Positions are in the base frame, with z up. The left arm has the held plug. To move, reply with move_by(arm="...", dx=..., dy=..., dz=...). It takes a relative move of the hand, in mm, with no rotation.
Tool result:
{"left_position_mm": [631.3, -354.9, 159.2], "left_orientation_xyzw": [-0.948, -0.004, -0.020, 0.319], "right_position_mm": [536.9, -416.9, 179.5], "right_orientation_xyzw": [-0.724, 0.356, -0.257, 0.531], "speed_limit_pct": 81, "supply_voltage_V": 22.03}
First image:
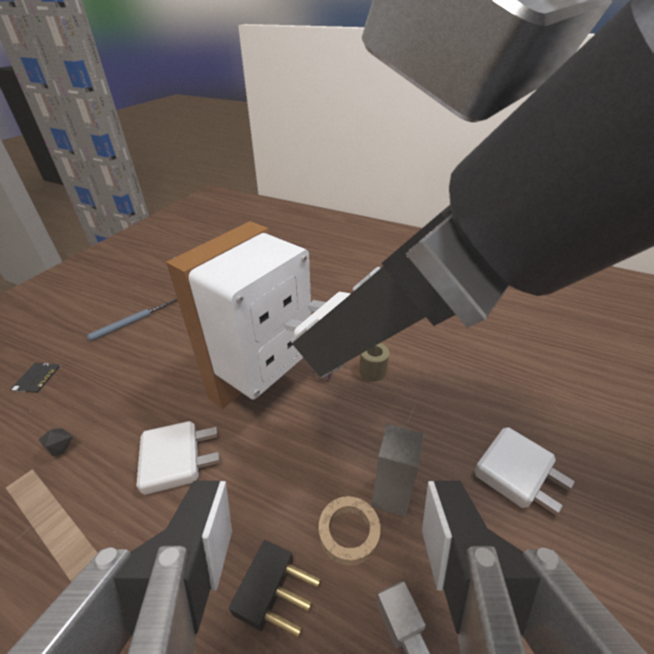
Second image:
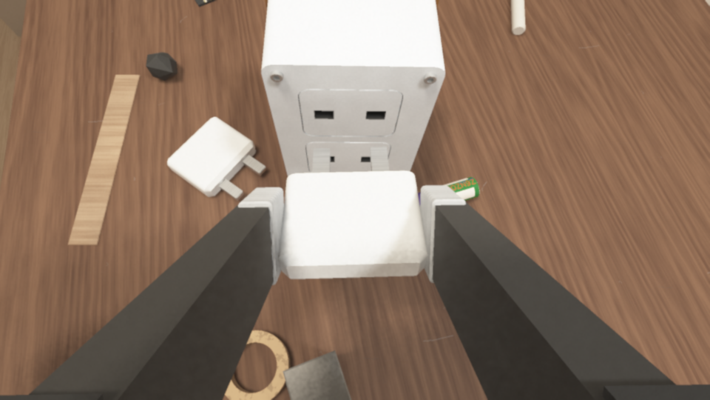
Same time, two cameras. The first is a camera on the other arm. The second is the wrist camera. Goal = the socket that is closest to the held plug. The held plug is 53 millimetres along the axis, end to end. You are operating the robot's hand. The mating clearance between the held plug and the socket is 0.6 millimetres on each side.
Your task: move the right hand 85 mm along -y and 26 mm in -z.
move_by(arm="right", dx=0.0, dy=-85.0, dz=-26.0)
